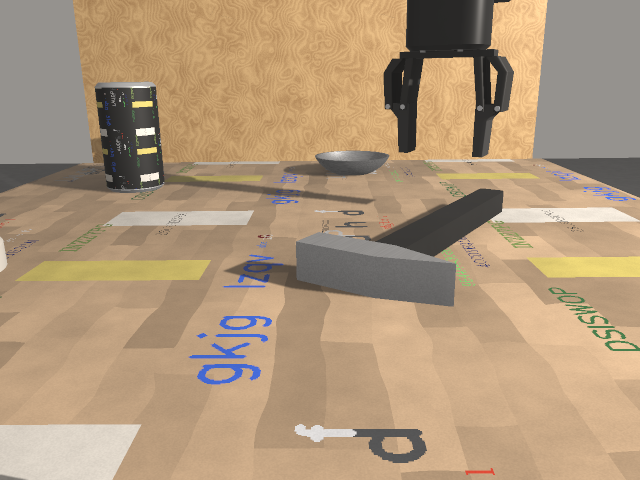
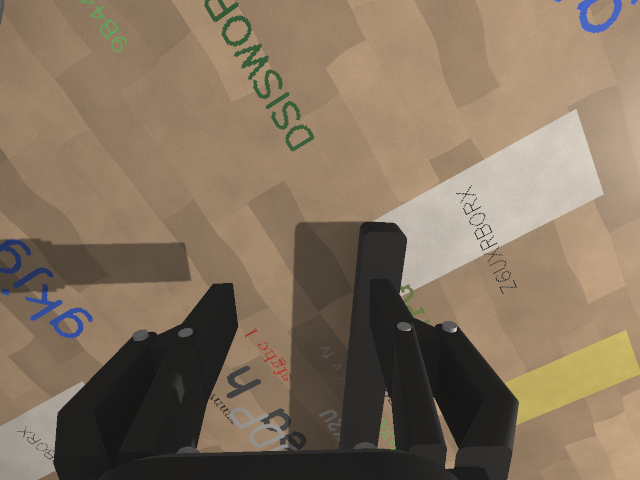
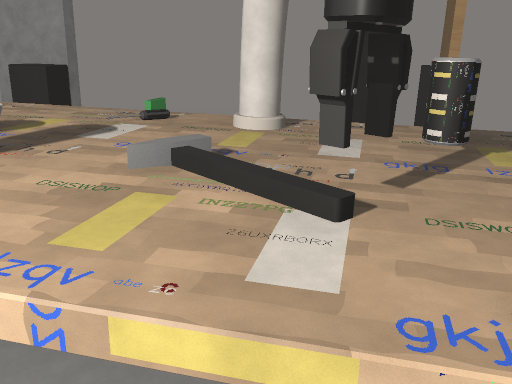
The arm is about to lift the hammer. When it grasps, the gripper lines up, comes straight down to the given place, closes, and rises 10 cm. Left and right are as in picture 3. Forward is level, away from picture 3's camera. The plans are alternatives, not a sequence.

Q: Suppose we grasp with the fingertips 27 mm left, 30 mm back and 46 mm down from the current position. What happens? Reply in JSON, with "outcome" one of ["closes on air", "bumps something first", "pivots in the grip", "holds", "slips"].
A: {"outcome": "pivots in the grip"}

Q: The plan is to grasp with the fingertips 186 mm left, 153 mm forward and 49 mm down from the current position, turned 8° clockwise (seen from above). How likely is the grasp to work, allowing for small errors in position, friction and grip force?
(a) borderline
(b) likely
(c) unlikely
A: c

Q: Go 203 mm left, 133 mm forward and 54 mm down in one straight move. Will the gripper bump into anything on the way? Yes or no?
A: Yes

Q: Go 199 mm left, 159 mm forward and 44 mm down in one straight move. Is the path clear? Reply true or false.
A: false
